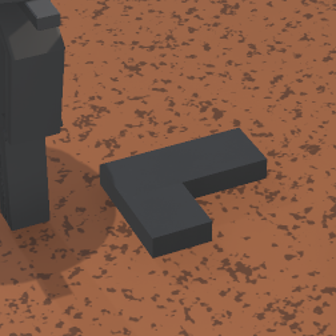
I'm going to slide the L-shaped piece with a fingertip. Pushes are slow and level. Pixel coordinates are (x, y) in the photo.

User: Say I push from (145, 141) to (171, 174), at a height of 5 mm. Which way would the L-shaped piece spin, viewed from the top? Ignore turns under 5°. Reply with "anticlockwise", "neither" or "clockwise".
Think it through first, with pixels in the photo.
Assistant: In the photo, it goes mostly down.
The center of mass is at (178, 185).
The push's line passes through the center of mass.
Pushing down, through the center of mass, slides it with almost no turn.
Answer: neither
